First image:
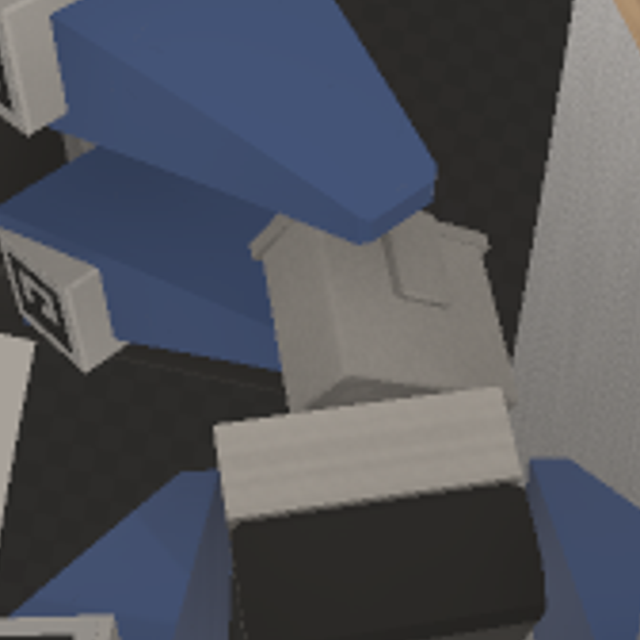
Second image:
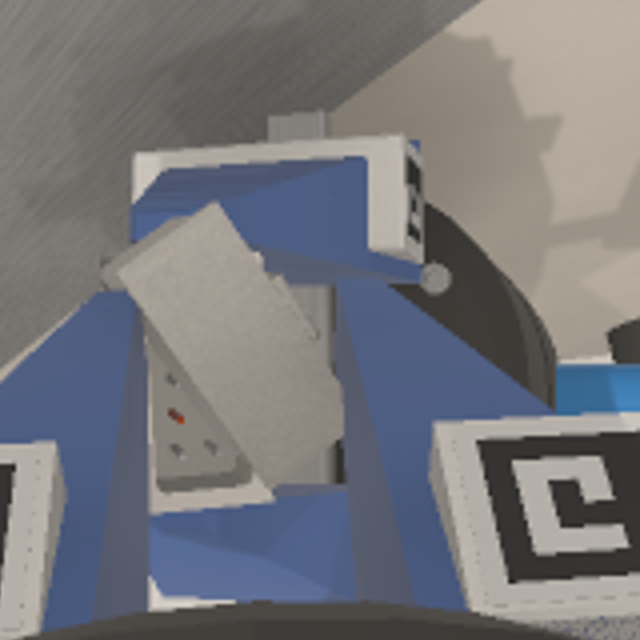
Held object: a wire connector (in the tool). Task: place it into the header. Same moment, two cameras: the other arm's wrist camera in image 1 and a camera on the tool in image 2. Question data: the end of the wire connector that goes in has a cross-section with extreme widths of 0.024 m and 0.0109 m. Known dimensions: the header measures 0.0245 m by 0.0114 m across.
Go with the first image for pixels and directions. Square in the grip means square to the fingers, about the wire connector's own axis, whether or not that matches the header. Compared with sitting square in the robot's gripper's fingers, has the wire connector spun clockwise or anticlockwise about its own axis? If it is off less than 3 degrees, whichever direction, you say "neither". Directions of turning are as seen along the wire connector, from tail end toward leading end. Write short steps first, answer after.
Across its leading end, its midline runs from (315, 398) to (491, 423)
Square in the fingers, that would run from (297, 427) to (517, 396)
So it's rolled about 32° anticlockwise
=> anticlockwise
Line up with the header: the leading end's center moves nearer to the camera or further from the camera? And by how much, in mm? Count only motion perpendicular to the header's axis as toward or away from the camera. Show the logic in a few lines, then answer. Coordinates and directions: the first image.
The first image: leading end at (408, 411), header at (354, 437)
The second image: leading end at (199, 330), header at (199, 384)
Let g be the gap along the axis, d the offset away from the first image's camera, and s the offset to the right in the first image
s ≈ 6.2 mm
In the first image it looks 1.6 mm out along the axis: 0.92 g - 0.39 d + 0.01 s = 1.6
In the second image it looks -3.1 mm out along the axis: 0.22 g - 0.88 d - 0.43 s = -3.1
Solving: g = 2.1 mm, d = 1.0 mm
=> 1.0 mm nearer
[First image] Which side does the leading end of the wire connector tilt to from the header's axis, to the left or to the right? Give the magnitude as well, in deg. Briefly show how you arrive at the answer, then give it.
Leading end at (408, 411)
20 mm back along its center line: (374, 253)
If it were straight, that would be at (374, 253)
The difference has a component of 0.5 px to the left
At about 8.86 px/mm, that's 0.5 / 8.86 = 0.1 mm
Its tail end leans asin(0.1 / 20) = 0° that way
=> 0 degrees
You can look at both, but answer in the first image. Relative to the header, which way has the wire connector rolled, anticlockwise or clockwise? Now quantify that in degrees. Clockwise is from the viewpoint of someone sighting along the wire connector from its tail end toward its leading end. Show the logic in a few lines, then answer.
Across its leading end, its midline runs from (315, 398) to (491, 423)
Matched to the header, that would run from (297, 427) to (517, 396)
So it's rolled about 32° anticlockwise
=> 32 degrees anticlockwise
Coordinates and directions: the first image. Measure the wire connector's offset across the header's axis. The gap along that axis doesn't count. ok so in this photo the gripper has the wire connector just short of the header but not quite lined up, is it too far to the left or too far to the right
too far to the right
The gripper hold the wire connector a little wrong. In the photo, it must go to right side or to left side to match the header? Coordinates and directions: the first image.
Left side
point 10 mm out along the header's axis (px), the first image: (338, 353)
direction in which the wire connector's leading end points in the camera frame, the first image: [0.18, 0.94, -0.28]
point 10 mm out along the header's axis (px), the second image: (217, 394)
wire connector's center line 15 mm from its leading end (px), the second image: (227, 341)
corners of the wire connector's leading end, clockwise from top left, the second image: (97, 271), (177, 213), (297, 388), (220, 445)
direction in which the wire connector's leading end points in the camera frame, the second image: [-0.19, -0.16, 0.97]
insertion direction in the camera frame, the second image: [-0.19, -0.16, 0.97]
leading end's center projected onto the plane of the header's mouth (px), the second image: (195, 329)
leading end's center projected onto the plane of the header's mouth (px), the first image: (412, 429)
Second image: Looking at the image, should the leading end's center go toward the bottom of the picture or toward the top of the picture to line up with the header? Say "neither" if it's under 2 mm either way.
down
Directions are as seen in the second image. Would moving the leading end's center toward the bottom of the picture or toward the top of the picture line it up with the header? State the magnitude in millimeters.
6.2 mm down
